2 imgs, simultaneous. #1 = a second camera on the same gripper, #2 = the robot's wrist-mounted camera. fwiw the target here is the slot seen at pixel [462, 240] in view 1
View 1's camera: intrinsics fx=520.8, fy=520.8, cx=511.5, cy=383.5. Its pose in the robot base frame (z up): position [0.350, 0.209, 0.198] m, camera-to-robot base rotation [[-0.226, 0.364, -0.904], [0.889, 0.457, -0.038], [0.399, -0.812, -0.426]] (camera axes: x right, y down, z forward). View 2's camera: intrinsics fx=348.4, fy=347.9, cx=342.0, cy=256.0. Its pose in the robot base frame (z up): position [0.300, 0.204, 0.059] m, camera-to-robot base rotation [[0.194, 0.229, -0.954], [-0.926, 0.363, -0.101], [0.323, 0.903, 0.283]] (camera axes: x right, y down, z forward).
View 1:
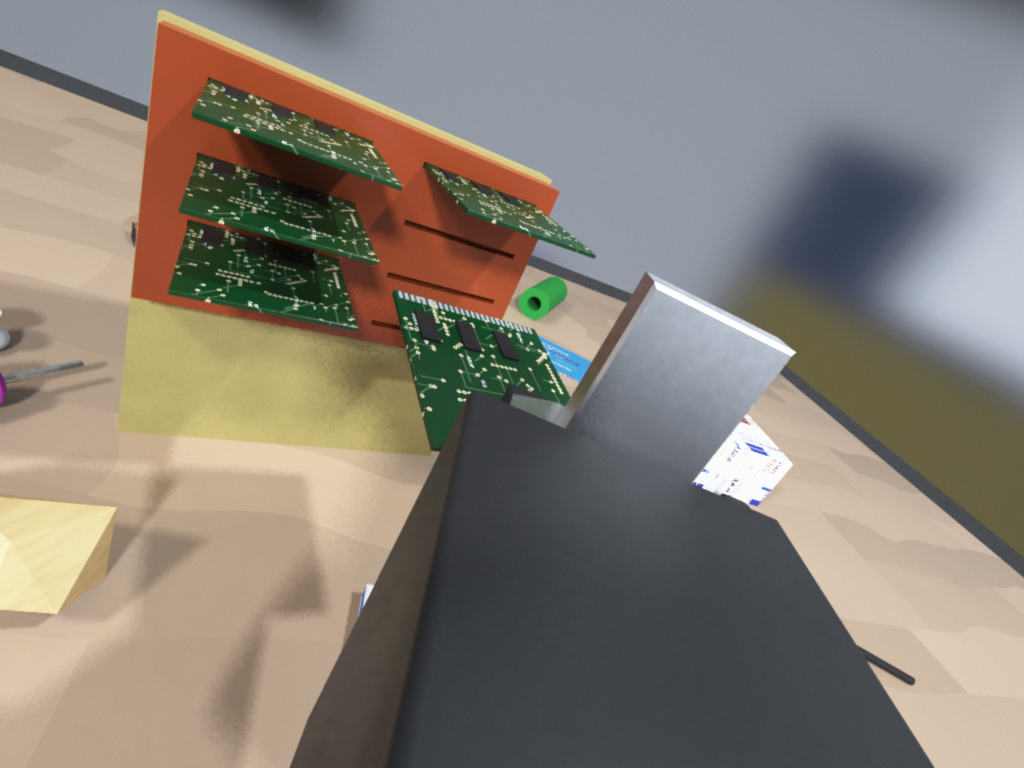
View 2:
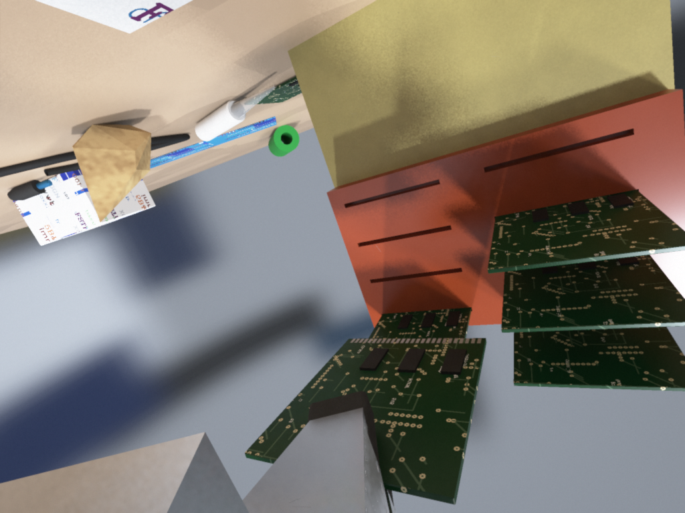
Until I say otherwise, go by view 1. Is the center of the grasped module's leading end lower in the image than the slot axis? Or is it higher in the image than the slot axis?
Higher
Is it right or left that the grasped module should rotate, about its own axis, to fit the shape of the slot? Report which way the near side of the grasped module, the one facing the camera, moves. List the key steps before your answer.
Across its leading end, its midline runs from [395, 291] to [531, 330]
Matched to the slot, that would run from [393, 294] to [532, 328]
So it's rolled about 2° right
=> Left
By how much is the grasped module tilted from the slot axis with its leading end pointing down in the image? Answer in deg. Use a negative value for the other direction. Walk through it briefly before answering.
Leading end at [468, 312]
30 mm back along its center line: [492, 369]
If it were straight, that would be at [498, 358]
The difference has a component of 10.3 px down in the image
At about 2.7 px/mm, that's 10.3 / 2.7 = 3.8 mm
Its back end leans asin(3.8 / 30) = 7° that way, so its leading end points up in the image
=> -7
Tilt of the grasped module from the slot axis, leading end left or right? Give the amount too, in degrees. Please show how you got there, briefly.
Leading end at [468, 312]
30 mm back along its center line: [492, 369]
If it were straight, that would be at [498, 358]
The difference has a component of 6.3 px left
At about 3.19 px/mm, that's 6.3 / 3.19 = 2.0 mm
Its back end leans asin(2.0 / 30) = 4° that way, so its leading end points right
=> 4 deg right
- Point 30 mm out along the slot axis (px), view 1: [483, 266]
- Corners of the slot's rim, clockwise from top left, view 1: [405, 219], [514, 254], [512, 259], [403, 224]
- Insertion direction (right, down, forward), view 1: [-0.36, -0.57, 0.74]
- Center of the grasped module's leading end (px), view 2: [411, 339]
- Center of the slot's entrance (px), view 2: [413, 276]
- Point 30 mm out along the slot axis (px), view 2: [398, 302]
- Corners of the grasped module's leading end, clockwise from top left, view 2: [350, 338], [483, 337], [484, 342], [351, 341]
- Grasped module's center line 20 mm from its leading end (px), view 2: [395, 367]
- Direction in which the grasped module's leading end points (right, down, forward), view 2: [0.44, -0.27, 0.85]
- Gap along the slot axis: 70.1 mm
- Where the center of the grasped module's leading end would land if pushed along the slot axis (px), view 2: [442, 264]
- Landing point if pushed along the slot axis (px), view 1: [421, 238]
